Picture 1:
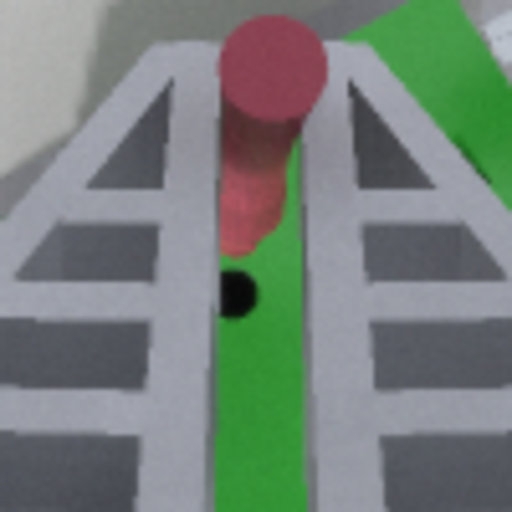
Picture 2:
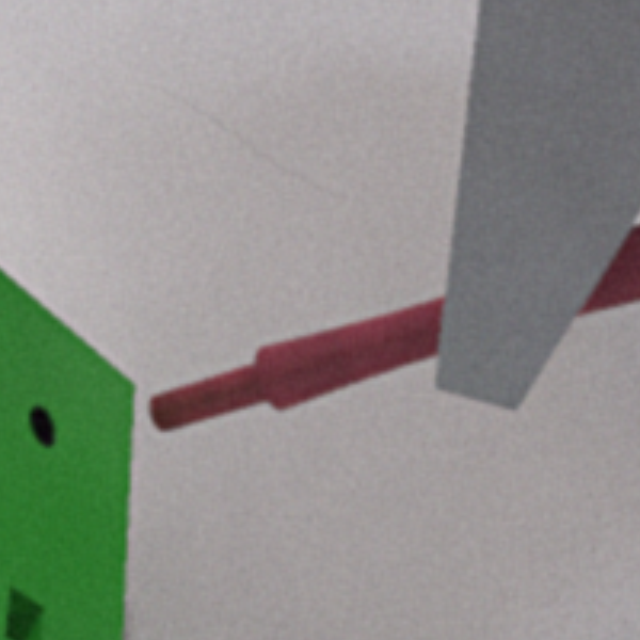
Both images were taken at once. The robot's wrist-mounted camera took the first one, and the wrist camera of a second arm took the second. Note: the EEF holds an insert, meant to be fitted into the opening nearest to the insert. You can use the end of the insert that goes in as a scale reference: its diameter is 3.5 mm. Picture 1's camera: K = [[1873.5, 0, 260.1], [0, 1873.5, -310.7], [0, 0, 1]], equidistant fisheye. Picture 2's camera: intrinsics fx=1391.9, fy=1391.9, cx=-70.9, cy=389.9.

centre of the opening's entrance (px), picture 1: (232,293)
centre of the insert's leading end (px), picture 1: (235,235)
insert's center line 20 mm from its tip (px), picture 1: (249,173)
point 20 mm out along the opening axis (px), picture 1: (228,245)
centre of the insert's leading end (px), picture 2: (159,414)
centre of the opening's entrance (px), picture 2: (43,426)
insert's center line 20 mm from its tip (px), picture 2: (369,348)
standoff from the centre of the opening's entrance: 1.16 cm
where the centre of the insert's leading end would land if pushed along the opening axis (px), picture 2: (54,449)
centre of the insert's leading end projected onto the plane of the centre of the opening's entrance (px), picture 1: (237,263)
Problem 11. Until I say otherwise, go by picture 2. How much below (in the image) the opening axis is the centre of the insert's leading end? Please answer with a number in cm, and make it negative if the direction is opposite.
0.24
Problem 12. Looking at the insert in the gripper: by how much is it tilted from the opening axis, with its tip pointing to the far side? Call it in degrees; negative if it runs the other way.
3
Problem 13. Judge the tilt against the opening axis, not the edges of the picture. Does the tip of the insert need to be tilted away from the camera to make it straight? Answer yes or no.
no
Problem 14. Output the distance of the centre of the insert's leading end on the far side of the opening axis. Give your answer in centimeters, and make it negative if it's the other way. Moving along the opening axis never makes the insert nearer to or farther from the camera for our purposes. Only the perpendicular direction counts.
0.05
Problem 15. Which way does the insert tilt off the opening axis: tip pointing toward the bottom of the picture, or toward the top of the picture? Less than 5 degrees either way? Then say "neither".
neither
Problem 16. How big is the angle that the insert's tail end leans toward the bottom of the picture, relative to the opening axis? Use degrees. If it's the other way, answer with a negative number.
1
